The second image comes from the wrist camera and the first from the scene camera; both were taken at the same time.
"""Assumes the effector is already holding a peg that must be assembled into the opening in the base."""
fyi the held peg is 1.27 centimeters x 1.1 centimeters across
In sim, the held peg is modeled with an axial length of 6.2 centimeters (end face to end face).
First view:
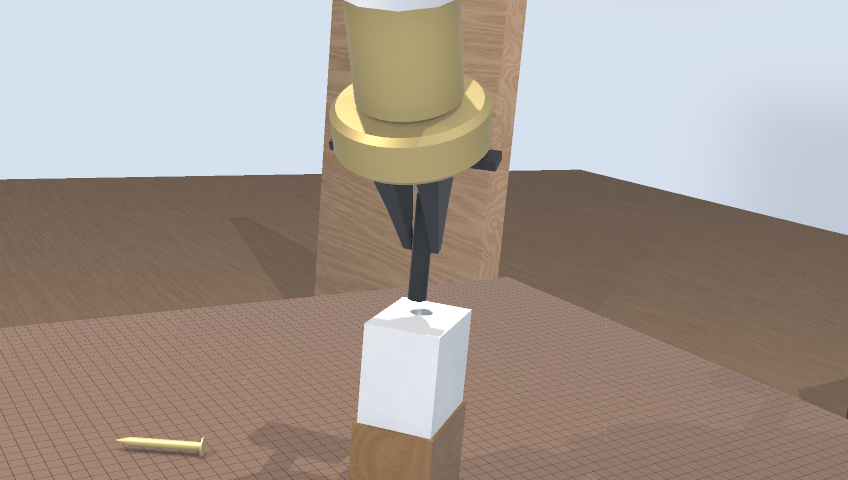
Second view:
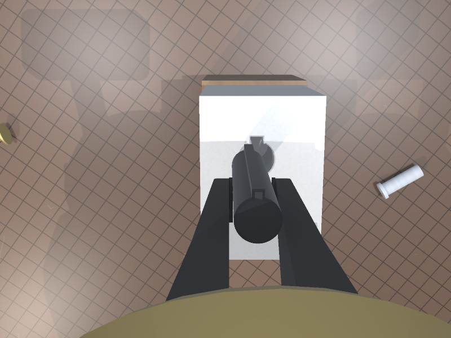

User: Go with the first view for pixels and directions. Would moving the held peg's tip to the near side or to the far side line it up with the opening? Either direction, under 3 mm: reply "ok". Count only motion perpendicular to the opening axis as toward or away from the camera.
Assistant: ok

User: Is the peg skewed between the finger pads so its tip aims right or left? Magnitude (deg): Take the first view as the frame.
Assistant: 0°

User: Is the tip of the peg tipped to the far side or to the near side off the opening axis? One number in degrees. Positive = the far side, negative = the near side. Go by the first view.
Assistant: -1

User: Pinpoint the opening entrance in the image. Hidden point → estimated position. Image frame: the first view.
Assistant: (421, 312)

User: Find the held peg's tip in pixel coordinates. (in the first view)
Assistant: (417, 299)

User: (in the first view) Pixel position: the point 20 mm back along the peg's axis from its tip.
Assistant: (420, 265)

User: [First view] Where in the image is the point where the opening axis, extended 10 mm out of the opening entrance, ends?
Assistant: (423, 295)

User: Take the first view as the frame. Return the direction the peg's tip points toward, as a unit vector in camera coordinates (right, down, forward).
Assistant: [-0.09, 0.97, 0.21]

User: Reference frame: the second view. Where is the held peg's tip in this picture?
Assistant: (248, 165)

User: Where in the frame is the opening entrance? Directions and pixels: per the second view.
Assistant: (256, 159)

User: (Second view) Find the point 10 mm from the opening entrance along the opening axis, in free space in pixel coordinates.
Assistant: (258, 165)

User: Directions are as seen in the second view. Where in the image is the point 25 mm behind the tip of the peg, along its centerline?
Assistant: (251, 182)

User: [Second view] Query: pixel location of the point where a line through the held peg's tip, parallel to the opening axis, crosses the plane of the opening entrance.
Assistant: (247, 160)

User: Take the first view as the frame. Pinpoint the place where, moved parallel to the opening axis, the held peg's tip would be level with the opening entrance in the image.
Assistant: (416, 311)
